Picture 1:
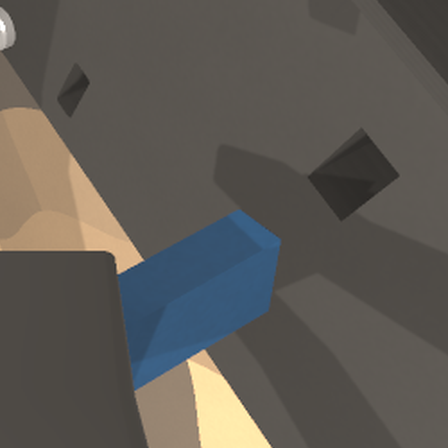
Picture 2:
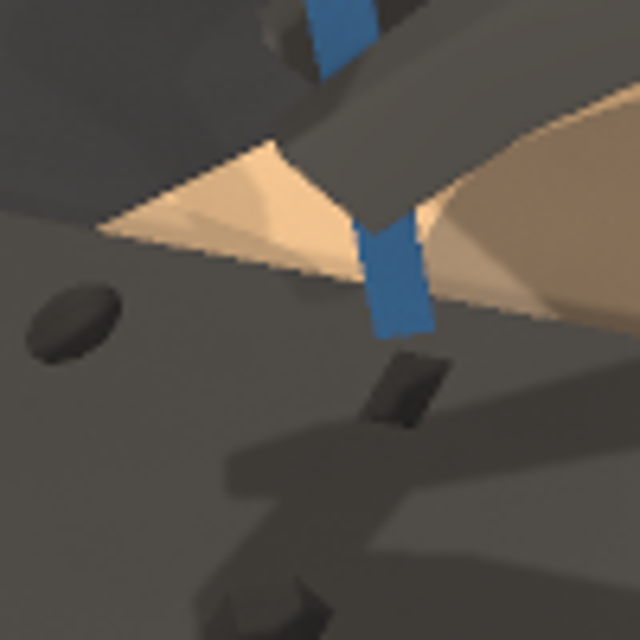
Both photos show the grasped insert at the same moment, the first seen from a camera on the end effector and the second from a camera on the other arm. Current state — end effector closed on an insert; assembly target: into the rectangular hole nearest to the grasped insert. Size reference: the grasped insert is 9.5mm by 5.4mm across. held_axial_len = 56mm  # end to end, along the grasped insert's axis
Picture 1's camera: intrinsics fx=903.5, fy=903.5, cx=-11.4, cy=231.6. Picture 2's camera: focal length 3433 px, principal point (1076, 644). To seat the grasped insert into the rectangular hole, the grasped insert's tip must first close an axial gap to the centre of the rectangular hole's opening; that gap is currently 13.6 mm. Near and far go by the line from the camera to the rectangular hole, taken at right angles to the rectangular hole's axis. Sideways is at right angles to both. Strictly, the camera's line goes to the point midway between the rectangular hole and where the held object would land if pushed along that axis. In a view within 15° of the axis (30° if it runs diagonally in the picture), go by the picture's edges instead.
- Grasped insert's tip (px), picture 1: (256, 259)
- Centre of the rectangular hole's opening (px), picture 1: (350, 176)
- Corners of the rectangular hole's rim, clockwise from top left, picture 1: (306, 176), (361, 127), (400, 175), (341, 221)
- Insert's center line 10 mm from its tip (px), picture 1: (175, 305)
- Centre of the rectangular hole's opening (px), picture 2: (406, 389)
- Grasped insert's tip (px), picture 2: (401, 301)
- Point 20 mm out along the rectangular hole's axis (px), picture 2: (380, 226)
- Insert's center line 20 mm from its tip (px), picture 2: (367, 135)
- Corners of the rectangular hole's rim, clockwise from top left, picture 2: (397, 349), (454, 361), (414, 429), (356, 418)
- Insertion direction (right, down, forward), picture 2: [-0.02, 0.69, 0.73]
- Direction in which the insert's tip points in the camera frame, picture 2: [0.00, 0.65, 0.76]
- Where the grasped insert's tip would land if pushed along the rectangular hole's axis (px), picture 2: (418, 410)
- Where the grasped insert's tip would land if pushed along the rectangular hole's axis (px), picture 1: (350, 205)
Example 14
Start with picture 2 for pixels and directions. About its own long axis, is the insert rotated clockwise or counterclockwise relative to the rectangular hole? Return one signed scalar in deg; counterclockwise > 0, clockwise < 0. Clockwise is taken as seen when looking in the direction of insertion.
+28
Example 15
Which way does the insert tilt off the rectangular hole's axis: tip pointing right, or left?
Right
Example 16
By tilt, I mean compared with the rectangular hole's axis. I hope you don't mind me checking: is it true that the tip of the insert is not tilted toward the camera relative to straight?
Yes
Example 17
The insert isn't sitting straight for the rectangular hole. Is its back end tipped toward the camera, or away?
Toward
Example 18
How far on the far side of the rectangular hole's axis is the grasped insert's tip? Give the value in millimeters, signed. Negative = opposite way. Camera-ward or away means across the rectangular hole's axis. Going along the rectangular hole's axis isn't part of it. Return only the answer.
-3
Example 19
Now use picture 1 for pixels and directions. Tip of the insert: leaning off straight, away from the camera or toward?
Toward
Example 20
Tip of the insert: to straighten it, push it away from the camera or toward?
Away
